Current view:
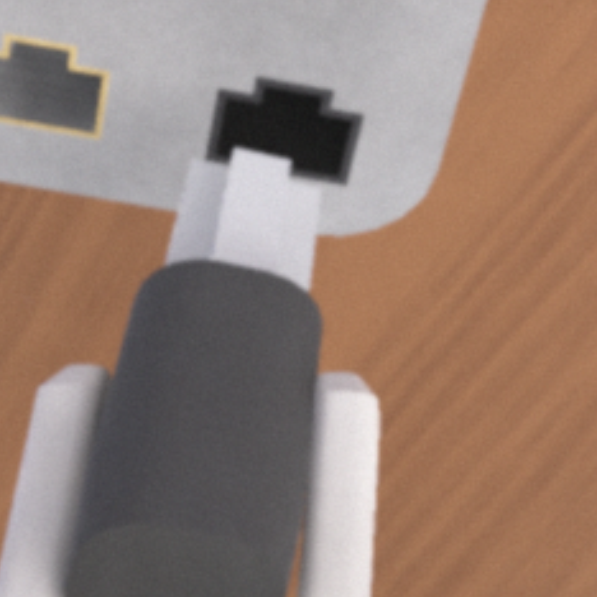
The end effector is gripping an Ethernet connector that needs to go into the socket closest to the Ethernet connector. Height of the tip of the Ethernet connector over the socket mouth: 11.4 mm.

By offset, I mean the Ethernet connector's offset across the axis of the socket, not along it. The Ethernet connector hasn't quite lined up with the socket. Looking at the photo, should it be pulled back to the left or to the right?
It should be pulled back to the right.
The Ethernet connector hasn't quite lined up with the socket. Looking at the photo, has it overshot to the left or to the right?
It has overshot to the left.
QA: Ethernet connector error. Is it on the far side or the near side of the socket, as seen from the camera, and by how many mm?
Near side, 2.1 mm
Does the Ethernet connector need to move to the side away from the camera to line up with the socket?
Yes
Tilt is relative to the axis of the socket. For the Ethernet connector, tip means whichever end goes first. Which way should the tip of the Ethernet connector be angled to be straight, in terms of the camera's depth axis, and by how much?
Toward the camera, 3°
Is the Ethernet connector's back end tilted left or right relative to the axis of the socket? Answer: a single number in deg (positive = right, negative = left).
0
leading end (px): [249, 200]
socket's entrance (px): [283, 137]
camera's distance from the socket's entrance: 14.6 cm
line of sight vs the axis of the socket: 41°
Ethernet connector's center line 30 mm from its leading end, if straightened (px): [193, 496]
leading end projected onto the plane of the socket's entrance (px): [264, 117]
